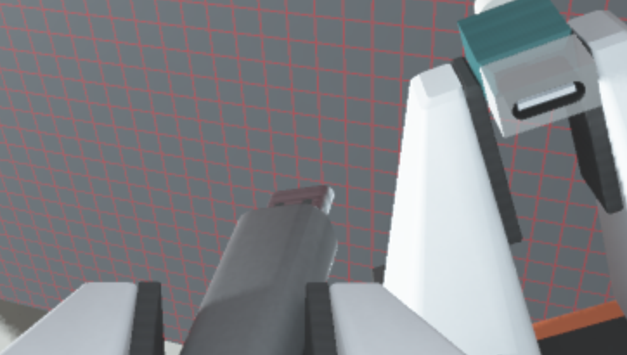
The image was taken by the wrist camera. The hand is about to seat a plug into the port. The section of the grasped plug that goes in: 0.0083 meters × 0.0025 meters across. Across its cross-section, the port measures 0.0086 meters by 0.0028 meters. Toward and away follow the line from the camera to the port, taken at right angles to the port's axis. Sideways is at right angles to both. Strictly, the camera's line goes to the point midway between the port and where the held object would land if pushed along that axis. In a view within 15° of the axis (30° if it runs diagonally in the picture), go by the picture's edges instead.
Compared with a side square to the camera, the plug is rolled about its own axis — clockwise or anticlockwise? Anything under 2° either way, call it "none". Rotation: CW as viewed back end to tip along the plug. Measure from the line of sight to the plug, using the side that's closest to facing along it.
Anticlockwise
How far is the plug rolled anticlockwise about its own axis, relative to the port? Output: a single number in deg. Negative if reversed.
-1
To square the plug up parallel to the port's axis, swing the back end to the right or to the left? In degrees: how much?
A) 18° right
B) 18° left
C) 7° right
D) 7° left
A
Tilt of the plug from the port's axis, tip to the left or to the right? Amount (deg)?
Right, 18°
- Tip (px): [302, 194]
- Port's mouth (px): [548, 101]
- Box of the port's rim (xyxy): [511, 81, 585, 119]
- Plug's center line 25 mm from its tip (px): [246, 343]
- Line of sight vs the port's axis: 32°
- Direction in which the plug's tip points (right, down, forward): [0.28, -0.69, 0.67]
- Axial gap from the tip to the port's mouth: 1.4 mm
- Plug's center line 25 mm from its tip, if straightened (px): [316, 327]
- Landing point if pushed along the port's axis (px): [302, 189]
